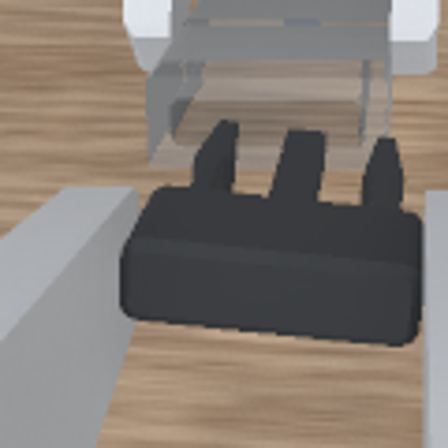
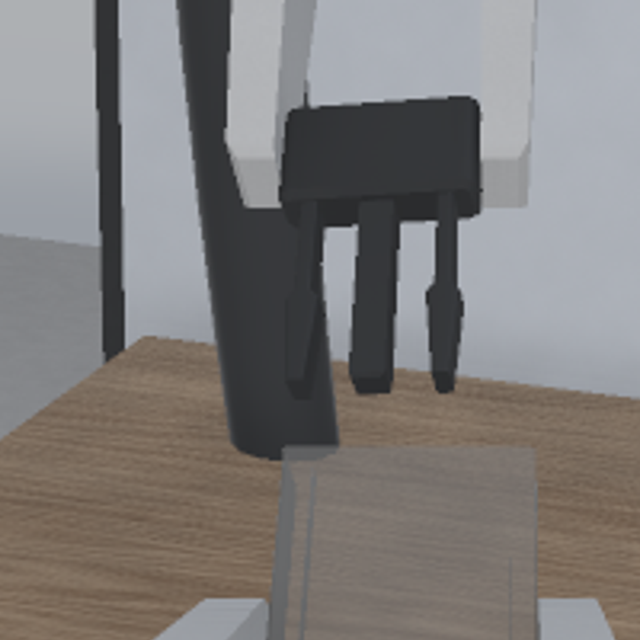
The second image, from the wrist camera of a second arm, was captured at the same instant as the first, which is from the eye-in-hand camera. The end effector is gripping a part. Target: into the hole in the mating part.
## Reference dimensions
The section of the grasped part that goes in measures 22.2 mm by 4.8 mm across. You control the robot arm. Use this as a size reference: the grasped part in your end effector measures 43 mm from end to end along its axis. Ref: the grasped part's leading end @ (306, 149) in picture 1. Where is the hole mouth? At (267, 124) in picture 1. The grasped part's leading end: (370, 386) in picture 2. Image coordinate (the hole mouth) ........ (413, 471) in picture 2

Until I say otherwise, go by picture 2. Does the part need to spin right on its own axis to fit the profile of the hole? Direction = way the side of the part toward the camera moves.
Yes

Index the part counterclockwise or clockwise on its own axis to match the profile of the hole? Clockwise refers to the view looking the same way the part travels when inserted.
Counterclockwise

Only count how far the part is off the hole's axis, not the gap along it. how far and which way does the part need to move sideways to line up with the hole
5.6 mm right

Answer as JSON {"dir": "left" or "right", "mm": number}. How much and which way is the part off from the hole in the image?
{"dir": "left", "mm": 5.6}

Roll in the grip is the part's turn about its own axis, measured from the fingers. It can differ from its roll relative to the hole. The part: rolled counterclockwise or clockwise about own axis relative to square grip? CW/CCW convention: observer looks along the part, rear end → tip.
Clockwise

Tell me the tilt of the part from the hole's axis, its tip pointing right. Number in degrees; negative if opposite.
+0.1
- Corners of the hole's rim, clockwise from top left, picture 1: (169, 99), (363, 101), (363, 148), (171, 146)
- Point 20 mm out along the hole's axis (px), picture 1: (248, 178)
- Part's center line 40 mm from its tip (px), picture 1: (273, 285)
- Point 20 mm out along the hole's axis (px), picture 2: (418, 330)
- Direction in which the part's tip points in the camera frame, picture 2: [0.00, 0.91, -0.42]
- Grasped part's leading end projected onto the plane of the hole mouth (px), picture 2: (365, 468)
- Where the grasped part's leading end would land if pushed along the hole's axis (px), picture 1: (313, 120)

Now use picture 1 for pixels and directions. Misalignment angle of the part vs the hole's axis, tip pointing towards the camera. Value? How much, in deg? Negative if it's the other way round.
-0.6

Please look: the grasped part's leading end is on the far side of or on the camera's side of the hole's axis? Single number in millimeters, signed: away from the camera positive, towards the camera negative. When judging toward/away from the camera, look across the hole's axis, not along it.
-2.1

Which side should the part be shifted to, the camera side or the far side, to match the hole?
The far side, 2.1 mm.
